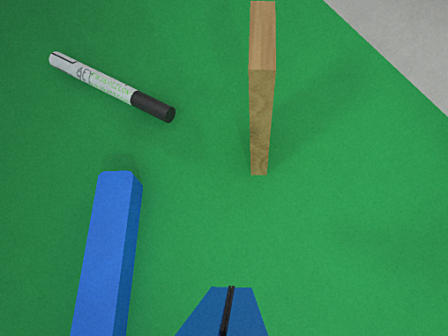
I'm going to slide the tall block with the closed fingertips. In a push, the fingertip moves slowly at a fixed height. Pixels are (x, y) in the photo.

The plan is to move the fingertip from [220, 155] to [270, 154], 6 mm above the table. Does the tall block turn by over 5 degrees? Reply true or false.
true
